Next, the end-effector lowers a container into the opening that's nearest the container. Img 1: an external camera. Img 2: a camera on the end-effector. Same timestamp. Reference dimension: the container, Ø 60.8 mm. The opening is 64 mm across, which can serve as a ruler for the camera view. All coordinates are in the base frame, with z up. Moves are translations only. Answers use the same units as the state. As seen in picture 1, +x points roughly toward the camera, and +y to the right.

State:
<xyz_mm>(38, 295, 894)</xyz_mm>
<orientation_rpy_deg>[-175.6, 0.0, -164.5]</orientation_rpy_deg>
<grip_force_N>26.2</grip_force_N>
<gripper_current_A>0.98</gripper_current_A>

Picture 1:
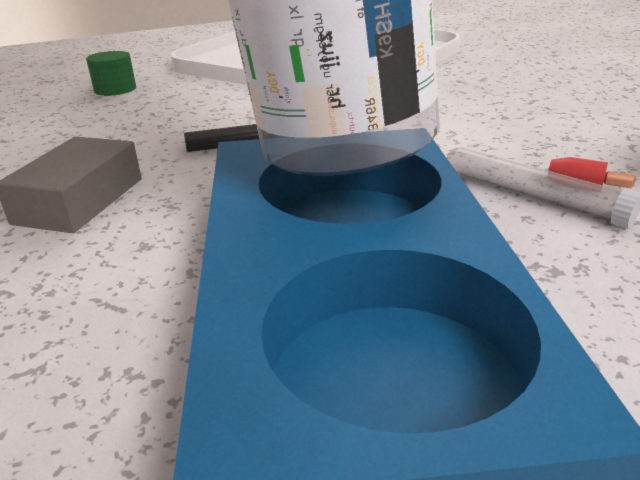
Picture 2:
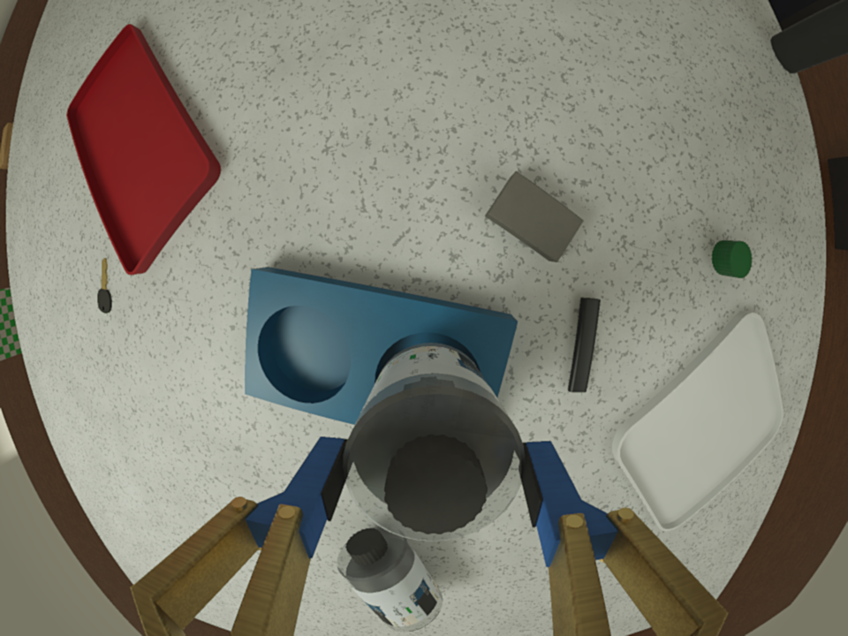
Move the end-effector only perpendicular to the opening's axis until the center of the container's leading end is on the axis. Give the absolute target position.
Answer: (40, 294, 894)
